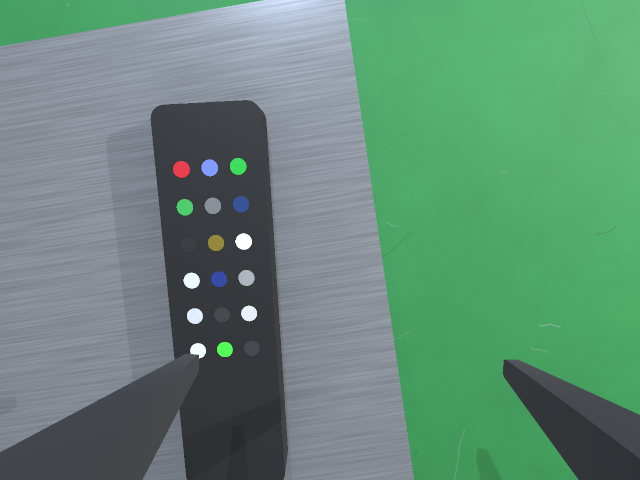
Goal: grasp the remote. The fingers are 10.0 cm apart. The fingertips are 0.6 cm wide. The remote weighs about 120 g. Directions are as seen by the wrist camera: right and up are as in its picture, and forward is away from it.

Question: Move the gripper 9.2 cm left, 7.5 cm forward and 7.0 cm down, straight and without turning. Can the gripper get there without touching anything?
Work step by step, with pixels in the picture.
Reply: Path of the gripper's tip: [350, 364] to [155, 464]
Height above the table: 6.9 cm to 0.5 cm
After 11.5 cm, a finger hits the remote at [284, 464].
Answer: No.

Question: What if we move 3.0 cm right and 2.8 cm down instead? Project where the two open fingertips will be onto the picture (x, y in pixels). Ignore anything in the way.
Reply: [288, 445] and [593, 451]

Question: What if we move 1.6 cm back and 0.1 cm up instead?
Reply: [184, 373] and [524, 378]

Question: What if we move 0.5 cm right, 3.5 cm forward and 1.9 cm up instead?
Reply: [234, 290] and [480, 294]

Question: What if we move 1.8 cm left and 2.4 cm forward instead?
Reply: [169, 344] and [430, 349]
